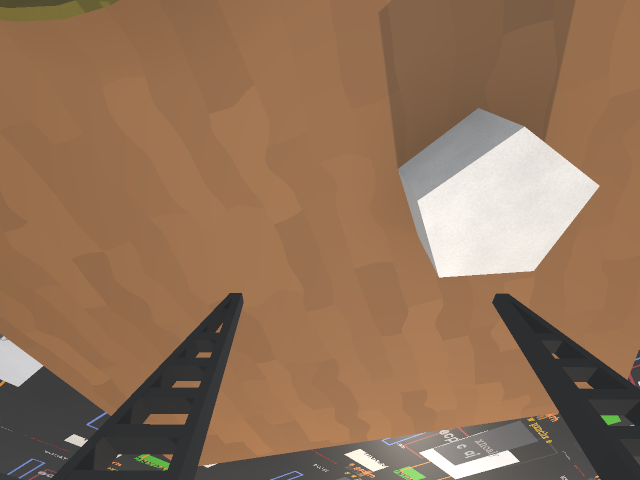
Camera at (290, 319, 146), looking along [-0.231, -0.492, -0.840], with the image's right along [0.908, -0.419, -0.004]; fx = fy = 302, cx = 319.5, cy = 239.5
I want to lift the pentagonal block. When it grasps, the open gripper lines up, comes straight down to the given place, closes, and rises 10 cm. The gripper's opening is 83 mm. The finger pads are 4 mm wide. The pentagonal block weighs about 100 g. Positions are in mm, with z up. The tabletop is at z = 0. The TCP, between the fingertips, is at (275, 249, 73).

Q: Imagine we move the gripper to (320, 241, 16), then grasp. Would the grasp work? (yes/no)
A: no

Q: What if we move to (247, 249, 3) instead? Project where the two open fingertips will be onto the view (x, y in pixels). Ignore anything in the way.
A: (227, 223) and (379, 223)

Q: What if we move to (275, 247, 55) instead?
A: (254, 267) and (472, 267)
